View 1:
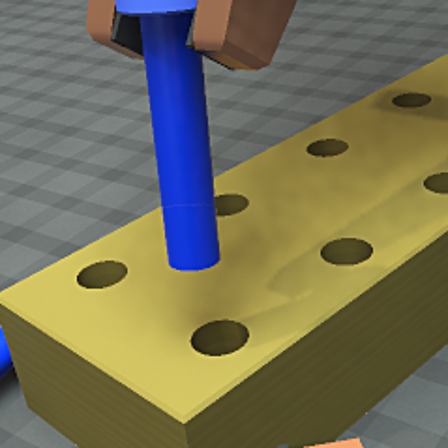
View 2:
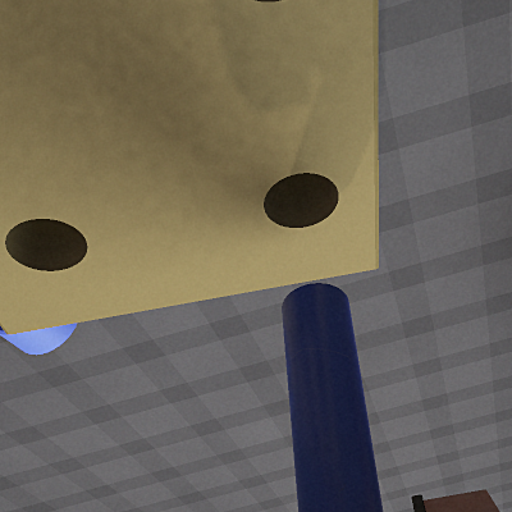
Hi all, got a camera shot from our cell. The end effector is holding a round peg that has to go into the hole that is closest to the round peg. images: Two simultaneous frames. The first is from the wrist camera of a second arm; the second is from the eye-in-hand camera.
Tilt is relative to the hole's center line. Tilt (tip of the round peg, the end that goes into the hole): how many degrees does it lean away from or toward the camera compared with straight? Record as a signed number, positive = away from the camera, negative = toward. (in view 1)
-8°
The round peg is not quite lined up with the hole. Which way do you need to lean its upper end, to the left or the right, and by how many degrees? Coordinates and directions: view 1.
To the left, 3°
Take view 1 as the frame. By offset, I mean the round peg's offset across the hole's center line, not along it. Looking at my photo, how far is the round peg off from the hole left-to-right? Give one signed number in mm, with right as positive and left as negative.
-2 mm
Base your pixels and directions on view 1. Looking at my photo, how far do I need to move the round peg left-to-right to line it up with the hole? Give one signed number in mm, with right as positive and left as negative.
+2 mm
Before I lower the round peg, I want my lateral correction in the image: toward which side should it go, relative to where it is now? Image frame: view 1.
The right.
